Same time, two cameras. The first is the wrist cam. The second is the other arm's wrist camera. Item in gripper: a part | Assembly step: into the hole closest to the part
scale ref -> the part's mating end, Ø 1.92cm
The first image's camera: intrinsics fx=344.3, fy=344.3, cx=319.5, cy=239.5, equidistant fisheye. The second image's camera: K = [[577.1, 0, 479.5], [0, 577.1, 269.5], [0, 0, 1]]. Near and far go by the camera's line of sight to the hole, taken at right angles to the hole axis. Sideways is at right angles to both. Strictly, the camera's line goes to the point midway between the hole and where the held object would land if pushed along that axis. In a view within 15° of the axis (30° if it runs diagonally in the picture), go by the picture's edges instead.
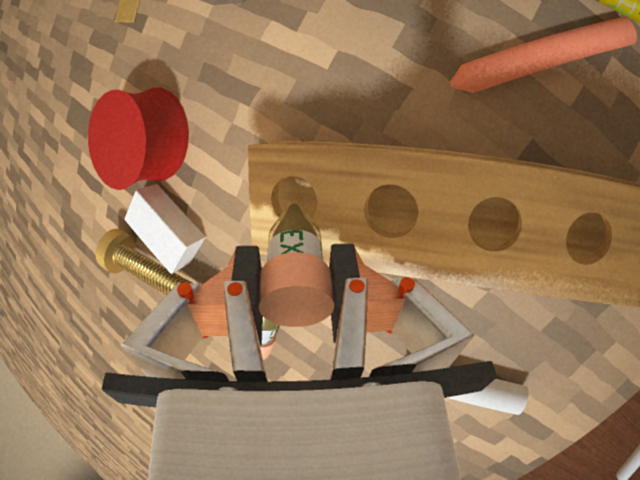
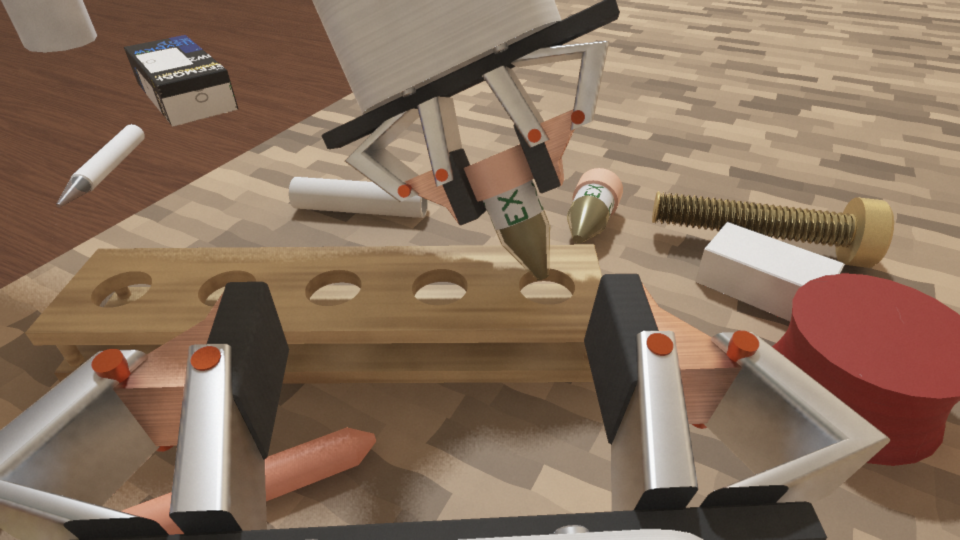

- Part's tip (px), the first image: [294, 206]
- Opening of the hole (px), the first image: [293, 201]
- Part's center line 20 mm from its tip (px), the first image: [294, 242]
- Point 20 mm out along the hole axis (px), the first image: [270, 213]
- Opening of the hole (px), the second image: [546, 285]
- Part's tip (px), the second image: [543, 277]
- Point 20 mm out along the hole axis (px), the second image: [550, 242]
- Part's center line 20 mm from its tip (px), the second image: [522, 228]
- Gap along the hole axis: 2.7 mm
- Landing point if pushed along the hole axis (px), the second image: [542, 283]
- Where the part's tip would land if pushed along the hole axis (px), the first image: [296, 204]

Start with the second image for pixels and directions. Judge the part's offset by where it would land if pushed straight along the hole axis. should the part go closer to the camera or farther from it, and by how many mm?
closer to the camera, 1.1 mm

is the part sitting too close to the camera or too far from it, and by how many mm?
too far from the camera, 1.1 mm

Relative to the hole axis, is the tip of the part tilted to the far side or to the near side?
Near side

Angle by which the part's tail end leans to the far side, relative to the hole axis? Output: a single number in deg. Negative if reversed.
24.8

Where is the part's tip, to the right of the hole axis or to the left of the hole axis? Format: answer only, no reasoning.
Left

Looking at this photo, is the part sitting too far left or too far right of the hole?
It's sitting too far left.

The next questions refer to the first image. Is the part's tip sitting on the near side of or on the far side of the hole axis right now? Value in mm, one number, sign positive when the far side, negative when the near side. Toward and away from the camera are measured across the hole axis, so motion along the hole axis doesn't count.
-0.6

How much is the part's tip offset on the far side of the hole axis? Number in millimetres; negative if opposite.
-0.6
